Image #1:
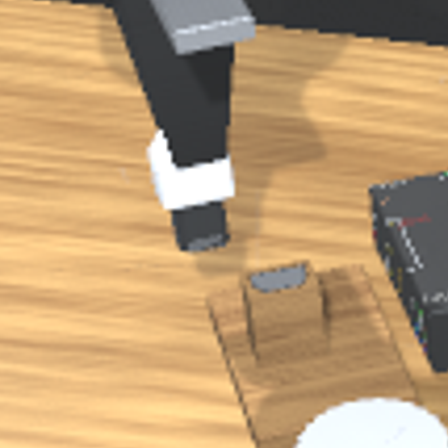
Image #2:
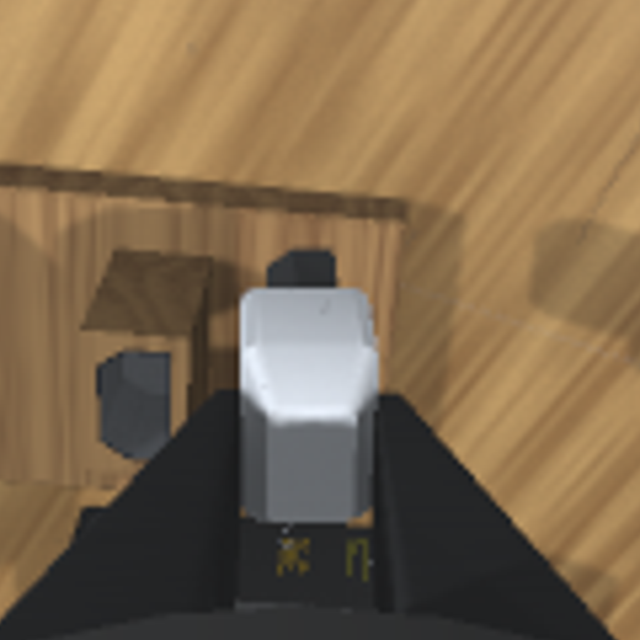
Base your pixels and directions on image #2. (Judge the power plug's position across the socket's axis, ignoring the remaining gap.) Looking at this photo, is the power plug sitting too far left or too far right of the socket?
It's sitting too far right.
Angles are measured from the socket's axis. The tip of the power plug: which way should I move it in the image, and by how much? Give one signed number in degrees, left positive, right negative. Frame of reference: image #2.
-5°
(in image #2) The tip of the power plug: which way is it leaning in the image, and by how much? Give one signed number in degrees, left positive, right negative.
5°
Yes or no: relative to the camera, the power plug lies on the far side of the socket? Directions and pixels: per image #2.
No
